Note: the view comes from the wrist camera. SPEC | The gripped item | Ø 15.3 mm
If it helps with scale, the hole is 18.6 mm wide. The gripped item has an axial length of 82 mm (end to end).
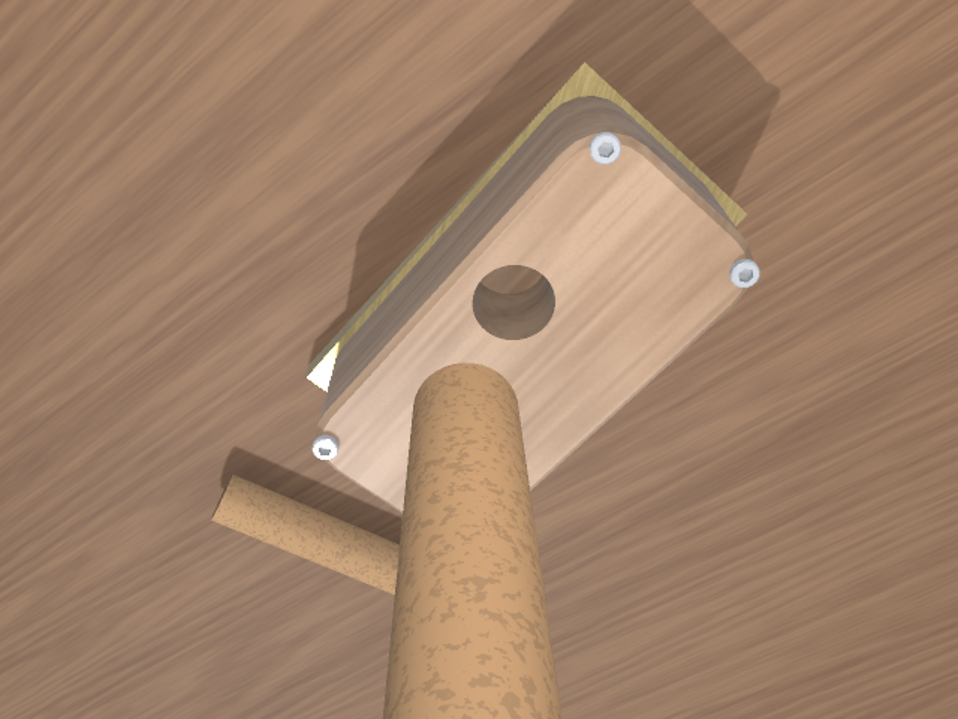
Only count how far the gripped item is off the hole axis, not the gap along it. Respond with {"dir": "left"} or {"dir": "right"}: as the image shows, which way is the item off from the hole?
{"dir": "left"}
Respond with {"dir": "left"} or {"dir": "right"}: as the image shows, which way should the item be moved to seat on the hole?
{"dir": "right"}
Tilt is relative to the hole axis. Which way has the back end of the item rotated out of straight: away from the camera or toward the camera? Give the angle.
Toward the camera, 5°
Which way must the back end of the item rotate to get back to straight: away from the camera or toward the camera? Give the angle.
Away from the camera, 5°
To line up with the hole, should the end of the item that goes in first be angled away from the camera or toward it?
toward
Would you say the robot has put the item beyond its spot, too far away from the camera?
No
